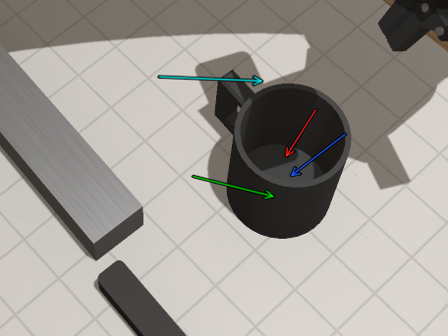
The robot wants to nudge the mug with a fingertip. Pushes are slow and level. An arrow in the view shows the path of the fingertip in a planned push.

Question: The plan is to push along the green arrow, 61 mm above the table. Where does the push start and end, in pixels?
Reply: From [193, 176] to [273, 196]

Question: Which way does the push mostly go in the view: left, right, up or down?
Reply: right

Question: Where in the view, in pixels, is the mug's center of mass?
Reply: [277, 159]

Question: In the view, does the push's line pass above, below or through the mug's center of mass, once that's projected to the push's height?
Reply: Below it

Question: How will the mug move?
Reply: It slides, and turns counterclockwise by about 35° (seen from above).
